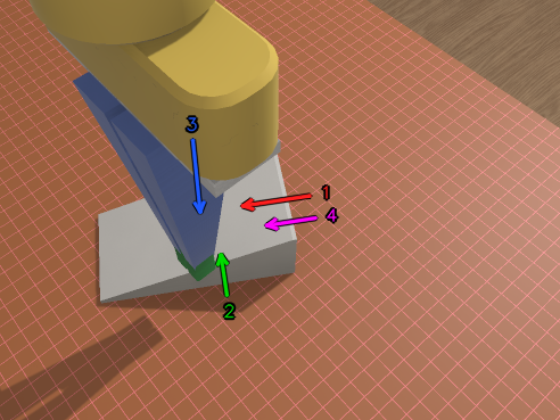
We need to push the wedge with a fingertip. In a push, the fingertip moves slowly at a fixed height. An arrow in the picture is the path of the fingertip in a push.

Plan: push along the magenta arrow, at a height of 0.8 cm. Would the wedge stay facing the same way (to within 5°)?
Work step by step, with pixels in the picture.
The push goes from [315, 218] to [267, 225].
In the picture, it goes mostly left.
The center of mass is at [218, 228].
The push's line passes through the center of mass.
Pushing left, through the center of mass, slides it with almost no turn.
Answer: Yes
